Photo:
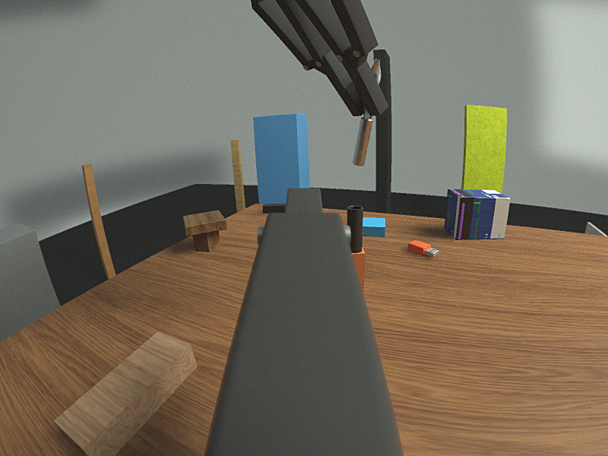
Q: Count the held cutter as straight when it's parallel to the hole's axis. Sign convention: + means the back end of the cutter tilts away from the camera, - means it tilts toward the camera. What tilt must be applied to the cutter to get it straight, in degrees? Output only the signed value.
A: +7
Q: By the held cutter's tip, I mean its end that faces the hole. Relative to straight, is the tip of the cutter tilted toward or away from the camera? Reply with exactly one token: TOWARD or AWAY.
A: AWAY
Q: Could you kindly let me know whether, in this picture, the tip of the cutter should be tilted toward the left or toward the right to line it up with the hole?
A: The tip should be tilted toward the right.
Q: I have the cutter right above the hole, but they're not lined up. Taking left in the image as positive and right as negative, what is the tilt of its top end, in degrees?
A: -11°
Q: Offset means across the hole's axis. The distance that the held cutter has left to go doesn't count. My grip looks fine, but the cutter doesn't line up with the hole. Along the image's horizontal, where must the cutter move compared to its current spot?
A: To the left of it.
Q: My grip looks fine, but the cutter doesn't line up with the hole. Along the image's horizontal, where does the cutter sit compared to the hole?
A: To the right of it.
